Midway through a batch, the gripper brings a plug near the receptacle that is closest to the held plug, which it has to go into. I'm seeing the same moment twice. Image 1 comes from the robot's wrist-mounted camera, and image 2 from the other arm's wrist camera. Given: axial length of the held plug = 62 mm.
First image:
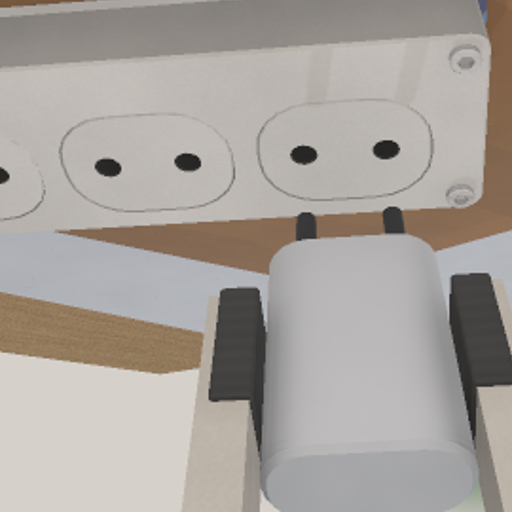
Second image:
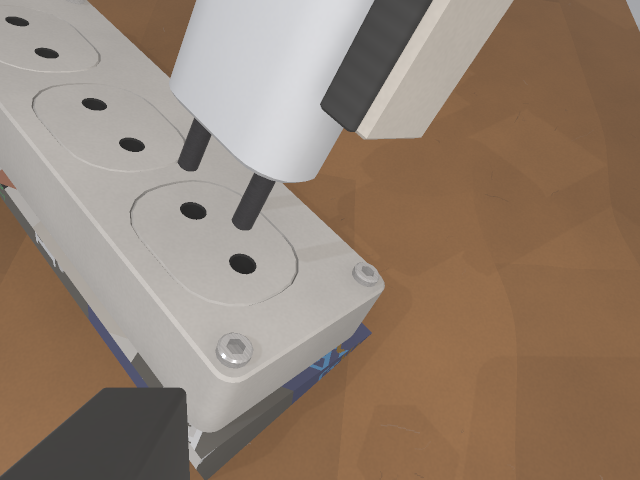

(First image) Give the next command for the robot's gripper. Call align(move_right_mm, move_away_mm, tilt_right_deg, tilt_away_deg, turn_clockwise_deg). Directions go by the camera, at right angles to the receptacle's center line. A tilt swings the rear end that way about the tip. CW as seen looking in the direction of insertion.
align(-0.2, -5.3, -1, 8, -1)
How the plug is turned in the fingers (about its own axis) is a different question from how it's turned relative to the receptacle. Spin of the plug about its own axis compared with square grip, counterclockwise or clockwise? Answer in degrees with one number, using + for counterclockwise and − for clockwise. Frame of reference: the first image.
0.0
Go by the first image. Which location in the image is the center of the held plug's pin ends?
(349, 215)
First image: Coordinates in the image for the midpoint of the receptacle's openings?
(344, 152)
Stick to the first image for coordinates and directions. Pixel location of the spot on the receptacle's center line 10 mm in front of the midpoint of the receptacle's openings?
(346, 185)
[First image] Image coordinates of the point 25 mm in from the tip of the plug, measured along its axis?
(355, 302)
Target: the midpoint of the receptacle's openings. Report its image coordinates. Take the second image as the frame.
(217, 236)
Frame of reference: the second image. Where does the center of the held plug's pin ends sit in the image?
(213, 194)
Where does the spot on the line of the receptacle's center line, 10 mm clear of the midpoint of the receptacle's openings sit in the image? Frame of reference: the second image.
(228, 203)
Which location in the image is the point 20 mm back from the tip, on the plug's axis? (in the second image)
(250, 110)
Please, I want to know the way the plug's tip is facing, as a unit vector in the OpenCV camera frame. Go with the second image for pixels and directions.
[-0.46, 0.73, 0.51]
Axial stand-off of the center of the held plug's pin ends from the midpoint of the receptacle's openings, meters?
0.0141 m
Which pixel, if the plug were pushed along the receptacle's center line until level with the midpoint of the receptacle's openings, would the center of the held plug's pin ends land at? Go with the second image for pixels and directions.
(198, 243)
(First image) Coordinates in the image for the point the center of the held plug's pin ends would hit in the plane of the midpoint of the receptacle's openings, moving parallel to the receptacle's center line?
(346, 168)
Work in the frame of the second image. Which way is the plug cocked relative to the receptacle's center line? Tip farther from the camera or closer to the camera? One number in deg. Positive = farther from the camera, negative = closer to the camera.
-5.2
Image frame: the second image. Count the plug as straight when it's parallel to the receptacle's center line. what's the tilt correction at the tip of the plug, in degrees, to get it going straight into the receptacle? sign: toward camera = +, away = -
-5.2°
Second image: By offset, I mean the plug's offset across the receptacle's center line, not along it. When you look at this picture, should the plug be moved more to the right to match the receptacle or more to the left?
right
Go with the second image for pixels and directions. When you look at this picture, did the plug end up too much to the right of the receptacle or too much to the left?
left
